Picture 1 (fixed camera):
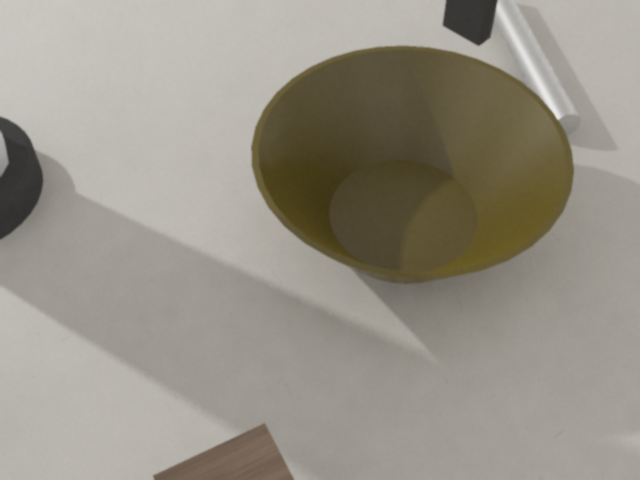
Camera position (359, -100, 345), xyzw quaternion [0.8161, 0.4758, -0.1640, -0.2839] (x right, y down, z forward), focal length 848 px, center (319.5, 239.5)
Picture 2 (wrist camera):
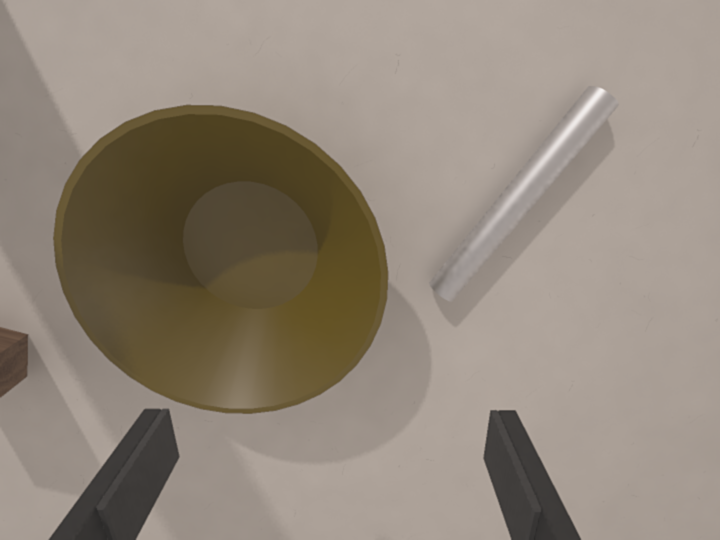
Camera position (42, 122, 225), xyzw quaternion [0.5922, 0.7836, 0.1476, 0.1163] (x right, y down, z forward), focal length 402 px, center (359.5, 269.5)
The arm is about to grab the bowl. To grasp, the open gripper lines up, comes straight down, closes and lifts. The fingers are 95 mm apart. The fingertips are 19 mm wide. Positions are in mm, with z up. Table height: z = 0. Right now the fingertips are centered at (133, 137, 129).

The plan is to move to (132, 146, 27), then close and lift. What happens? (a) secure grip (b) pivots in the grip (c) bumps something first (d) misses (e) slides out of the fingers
b

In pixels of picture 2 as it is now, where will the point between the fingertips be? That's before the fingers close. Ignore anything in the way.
(359, 294)

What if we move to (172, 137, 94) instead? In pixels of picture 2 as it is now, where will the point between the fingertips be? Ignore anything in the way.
(314, 440)
